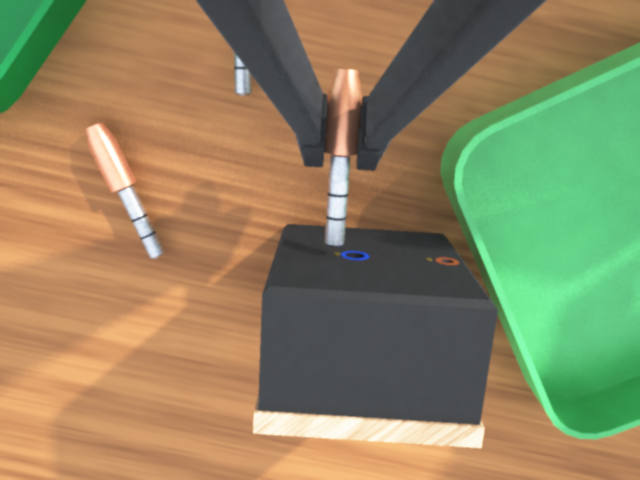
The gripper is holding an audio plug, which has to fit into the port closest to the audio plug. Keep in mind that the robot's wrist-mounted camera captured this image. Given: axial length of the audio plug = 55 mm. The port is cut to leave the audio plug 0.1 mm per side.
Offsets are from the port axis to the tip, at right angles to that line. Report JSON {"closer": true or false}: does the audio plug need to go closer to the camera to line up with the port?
{"closer": false}
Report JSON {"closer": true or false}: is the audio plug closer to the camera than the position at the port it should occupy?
{"closer": true}
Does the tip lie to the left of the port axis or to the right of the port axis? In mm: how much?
7.1 mm left
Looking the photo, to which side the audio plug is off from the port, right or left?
Left
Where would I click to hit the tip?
(334, 245)
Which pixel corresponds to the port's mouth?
(355, 255)
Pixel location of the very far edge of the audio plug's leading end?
(334, 243)
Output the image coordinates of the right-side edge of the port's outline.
(365, 256)
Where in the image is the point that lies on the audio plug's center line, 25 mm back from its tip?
(339, 168)
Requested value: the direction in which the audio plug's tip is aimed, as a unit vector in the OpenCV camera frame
[-0.06, 0.96, 0.29]
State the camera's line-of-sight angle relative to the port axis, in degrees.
73
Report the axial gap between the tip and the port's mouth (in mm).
4.0
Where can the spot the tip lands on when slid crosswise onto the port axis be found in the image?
(356, 243)
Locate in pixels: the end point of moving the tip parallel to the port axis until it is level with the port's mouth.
(333, 256)
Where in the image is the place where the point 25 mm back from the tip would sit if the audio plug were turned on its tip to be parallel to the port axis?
(339, 168)
